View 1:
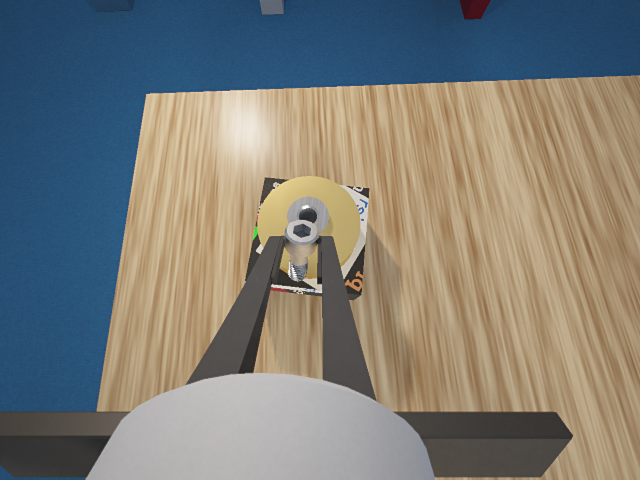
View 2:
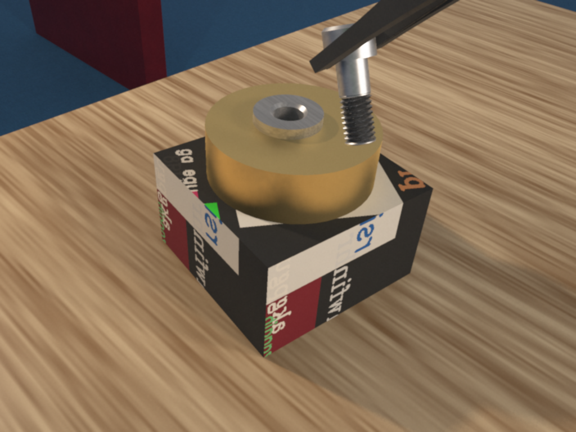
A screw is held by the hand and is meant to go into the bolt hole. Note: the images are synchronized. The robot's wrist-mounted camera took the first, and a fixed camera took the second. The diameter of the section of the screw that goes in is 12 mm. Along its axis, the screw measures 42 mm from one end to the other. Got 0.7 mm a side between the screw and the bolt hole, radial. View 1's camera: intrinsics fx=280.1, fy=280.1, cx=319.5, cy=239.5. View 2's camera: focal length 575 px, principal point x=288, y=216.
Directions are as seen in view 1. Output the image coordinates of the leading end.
x=297, y=273
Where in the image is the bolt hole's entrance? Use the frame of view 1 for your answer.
x=307, y=215
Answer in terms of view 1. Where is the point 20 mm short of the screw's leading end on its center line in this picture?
x=299, y=255
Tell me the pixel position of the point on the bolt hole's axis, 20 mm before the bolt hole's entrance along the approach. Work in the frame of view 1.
x=306, y=204
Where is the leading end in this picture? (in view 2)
x=360, y=142
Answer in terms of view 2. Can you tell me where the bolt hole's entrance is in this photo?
x=288, y=111
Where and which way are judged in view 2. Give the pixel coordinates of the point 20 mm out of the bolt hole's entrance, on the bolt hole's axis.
x=291, y=67
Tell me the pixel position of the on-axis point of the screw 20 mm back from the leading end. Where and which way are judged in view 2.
x=354, y=88
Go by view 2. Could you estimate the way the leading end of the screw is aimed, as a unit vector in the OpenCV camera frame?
[0.15, 0.95, 0.29]
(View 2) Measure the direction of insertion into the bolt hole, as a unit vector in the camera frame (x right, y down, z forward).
[-0.06, 0.77, 0.63]
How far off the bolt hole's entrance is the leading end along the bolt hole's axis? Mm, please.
8.2 mm
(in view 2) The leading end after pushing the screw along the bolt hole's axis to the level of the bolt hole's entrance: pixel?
x=357, y=160
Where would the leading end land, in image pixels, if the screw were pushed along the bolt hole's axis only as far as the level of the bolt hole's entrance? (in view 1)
x=298, y=275
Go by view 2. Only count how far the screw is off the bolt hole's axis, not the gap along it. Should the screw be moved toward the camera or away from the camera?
away from the camera
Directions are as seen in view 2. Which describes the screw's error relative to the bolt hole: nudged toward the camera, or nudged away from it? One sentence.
It's nudged toward the camera.
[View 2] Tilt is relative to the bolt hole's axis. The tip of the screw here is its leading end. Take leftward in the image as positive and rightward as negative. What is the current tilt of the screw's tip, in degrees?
-14°
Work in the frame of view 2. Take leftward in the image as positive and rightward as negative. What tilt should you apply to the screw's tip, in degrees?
14°
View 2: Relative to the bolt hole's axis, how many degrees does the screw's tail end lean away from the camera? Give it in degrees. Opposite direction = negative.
21
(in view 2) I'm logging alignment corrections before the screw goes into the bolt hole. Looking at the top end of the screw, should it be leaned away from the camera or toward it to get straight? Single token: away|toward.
toward
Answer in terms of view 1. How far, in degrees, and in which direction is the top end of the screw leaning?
12° to the right
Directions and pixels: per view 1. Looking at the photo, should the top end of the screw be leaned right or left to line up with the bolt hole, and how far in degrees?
Left, 12°
